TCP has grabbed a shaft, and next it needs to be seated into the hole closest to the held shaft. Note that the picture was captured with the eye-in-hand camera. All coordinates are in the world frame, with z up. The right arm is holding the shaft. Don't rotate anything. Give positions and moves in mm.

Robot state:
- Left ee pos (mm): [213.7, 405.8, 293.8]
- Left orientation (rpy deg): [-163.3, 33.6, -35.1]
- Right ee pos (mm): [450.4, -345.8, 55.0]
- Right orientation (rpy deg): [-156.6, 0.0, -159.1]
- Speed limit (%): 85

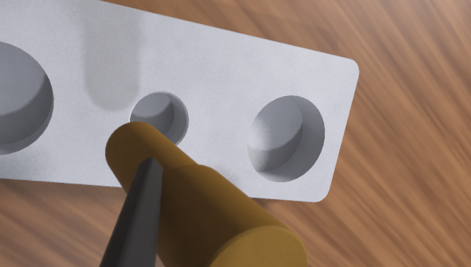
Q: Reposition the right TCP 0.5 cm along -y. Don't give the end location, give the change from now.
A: [0.0, -5.0, 0.0]
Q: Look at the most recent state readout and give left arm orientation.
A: [-163.3, 33.6, -35.1]
